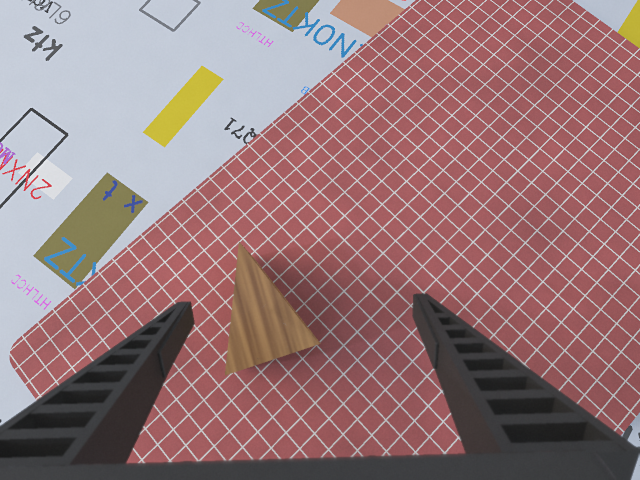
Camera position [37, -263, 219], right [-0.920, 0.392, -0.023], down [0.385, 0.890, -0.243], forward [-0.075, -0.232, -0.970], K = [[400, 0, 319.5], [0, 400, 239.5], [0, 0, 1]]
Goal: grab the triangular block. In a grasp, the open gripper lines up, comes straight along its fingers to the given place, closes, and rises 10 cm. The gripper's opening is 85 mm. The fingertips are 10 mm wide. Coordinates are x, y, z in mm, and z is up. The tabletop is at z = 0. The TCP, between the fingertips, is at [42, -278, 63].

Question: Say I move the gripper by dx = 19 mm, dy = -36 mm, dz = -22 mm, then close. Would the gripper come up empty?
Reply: Yes
